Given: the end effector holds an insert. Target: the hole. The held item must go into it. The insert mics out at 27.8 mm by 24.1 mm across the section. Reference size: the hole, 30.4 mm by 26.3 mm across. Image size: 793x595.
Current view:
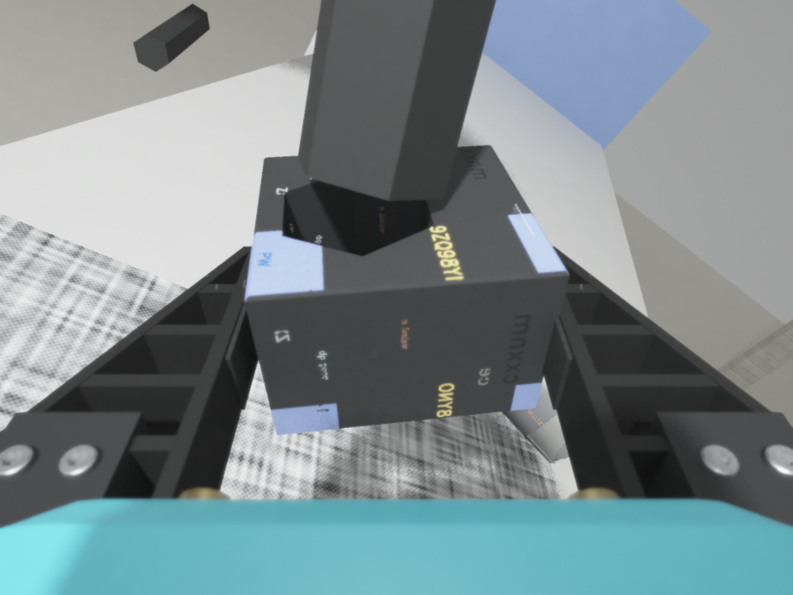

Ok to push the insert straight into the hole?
Not yet. Tilt the insert's tail end 14 deg left and 15 deg to the near side, pivoting on its tip. Twist it 7 deg clockwise, as seen from its tail end. Shift the insert 2.6 mm left and 1.6 mm to the near side. Then guide it straight in.
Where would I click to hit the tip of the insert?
(369, 178)
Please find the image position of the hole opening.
(356, 208)
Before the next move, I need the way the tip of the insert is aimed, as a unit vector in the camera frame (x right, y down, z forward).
[-0.22, 0.89, 0.39]
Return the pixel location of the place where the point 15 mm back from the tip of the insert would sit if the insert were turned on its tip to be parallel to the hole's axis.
(365, 93)
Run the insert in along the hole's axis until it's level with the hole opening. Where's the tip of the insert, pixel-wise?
(369, 203)
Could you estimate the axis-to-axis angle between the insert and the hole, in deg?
21
